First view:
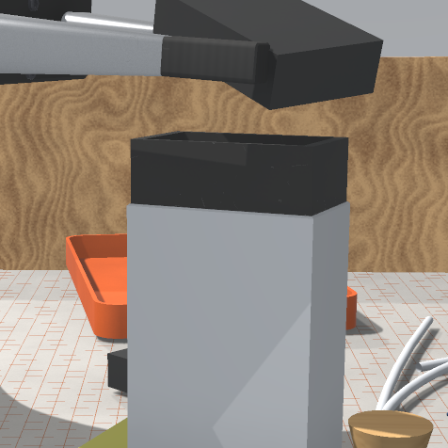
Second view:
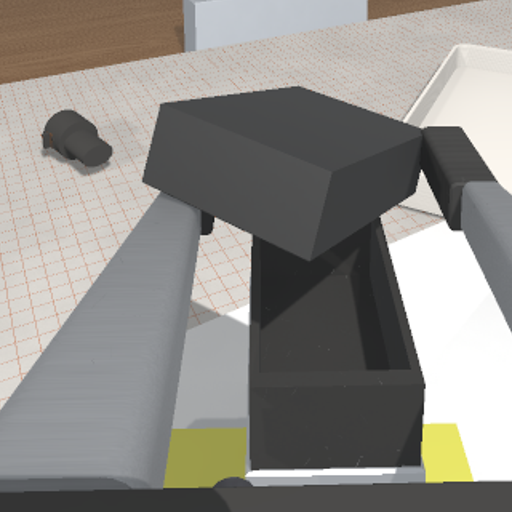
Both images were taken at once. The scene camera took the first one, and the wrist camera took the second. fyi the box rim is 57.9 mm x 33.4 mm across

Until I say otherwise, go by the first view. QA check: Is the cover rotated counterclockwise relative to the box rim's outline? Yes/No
No
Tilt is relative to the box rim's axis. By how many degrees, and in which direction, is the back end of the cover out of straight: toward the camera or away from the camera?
18°, toward the camera
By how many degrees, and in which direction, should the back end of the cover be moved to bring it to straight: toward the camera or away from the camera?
18°, away from the camera
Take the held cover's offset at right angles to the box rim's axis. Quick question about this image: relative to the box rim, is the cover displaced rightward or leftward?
It's displaced rightward.
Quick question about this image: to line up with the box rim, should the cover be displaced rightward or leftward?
It should be displaced leftward.
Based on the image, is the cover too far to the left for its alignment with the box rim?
No
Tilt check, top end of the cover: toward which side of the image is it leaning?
Right
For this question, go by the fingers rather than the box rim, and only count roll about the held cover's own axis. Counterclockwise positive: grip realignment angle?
+30°
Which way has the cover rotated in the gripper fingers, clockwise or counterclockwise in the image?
Clockwise
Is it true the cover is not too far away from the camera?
No
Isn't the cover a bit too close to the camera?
No
